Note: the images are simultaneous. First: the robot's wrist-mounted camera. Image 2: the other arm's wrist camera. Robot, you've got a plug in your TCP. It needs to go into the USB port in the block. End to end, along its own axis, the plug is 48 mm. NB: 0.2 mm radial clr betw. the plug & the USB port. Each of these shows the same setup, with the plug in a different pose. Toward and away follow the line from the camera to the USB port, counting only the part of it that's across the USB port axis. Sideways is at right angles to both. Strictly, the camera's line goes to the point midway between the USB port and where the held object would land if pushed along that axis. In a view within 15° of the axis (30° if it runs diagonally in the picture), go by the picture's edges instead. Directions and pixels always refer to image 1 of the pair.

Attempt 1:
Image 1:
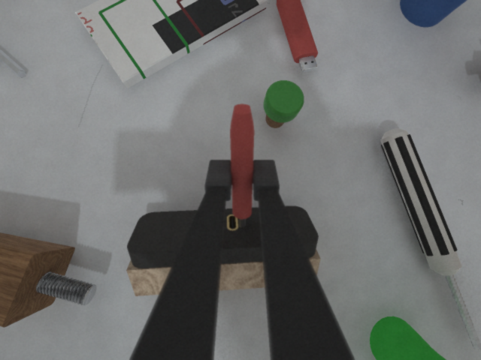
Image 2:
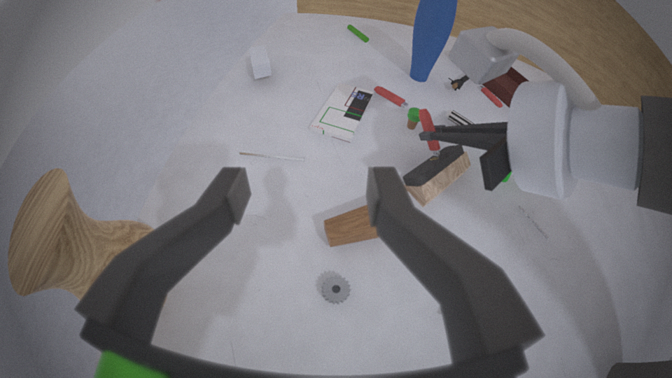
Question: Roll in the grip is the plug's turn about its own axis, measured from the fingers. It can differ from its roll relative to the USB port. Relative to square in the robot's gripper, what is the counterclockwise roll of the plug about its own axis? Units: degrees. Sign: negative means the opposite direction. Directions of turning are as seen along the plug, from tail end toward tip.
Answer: 0
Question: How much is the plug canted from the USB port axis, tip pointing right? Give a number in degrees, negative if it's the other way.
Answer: 0
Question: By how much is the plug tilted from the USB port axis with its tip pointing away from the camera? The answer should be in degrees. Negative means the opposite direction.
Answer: 6
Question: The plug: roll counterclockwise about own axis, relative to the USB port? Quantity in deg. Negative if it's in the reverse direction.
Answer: -4
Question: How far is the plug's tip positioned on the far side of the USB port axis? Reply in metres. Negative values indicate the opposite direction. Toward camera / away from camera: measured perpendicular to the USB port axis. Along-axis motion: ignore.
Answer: -0.0006

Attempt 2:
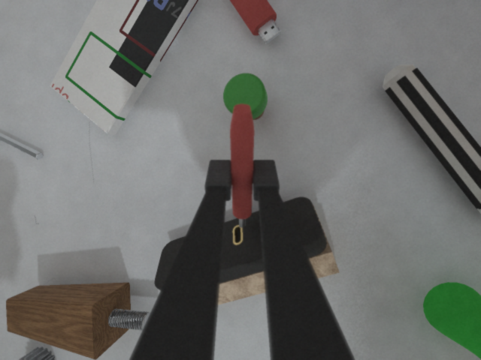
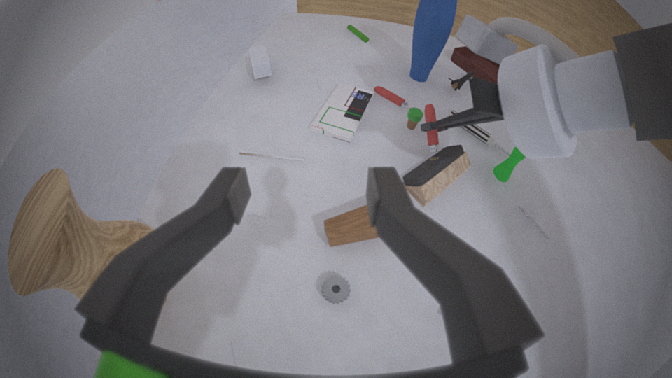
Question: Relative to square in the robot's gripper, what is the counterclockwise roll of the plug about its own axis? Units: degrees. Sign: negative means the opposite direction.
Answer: 0
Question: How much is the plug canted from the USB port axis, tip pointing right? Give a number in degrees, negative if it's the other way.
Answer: -23
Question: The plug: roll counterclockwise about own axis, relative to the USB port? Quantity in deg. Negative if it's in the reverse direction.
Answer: -2

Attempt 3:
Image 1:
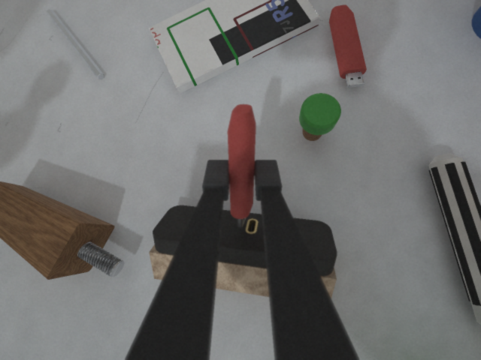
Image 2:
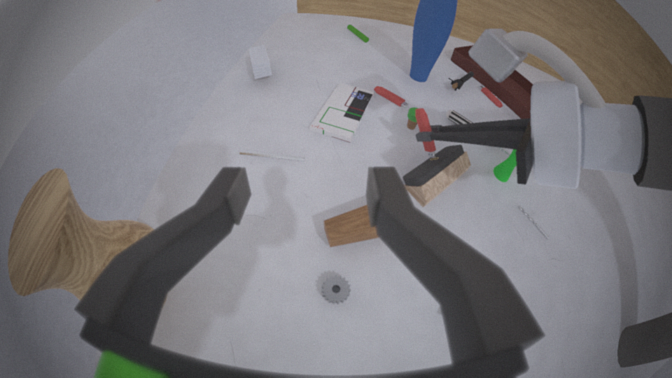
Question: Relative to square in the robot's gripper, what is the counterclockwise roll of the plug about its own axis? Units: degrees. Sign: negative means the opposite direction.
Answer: -16
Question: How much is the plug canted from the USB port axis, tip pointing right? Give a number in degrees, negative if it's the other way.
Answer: 1
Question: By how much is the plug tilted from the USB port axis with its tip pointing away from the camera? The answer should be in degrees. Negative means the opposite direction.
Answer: 10
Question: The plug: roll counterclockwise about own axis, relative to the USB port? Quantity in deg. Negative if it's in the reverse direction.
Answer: -7
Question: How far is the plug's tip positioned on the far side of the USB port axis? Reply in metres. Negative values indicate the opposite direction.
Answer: -0.0016

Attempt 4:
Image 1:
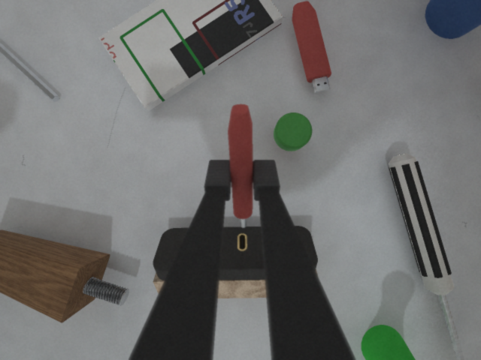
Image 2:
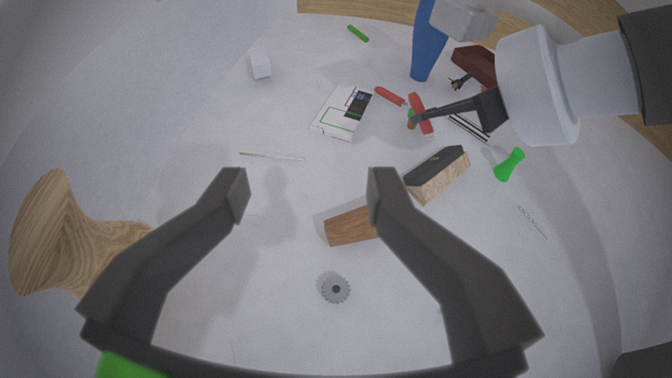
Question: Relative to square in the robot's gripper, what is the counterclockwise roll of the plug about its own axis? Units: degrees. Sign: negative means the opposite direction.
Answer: -4
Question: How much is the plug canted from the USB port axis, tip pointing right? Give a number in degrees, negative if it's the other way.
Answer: 0
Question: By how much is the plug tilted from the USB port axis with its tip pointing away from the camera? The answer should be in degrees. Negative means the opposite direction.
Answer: 0
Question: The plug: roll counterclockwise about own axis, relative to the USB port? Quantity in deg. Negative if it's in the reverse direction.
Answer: -4
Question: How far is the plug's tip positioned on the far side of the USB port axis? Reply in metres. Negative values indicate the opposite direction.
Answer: -0.0043

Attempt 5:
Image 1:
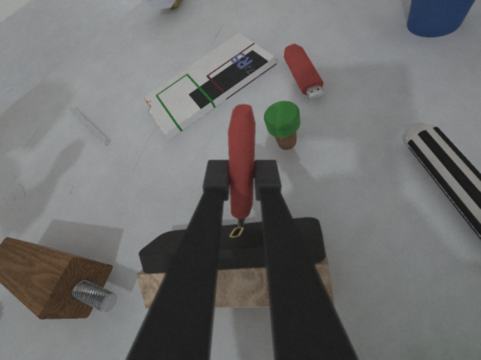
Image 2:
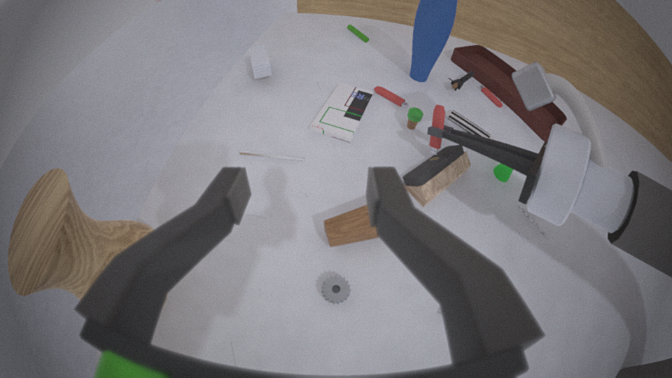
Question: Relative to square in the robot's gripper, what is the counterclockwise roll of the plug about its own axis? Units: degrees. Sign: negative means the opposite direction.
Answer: -14
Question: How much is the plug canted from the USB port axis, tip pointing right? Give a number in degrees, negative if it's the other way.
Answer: -7
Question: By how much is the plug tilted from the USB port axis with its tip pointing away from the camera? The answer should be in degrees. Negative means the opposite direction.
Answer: 28
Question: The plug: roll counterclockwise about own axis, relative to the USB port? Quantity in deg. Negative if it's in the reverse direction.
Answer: -4
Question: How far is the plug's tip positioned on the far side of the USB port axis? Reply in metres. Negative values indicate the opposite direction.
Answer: 0.0003
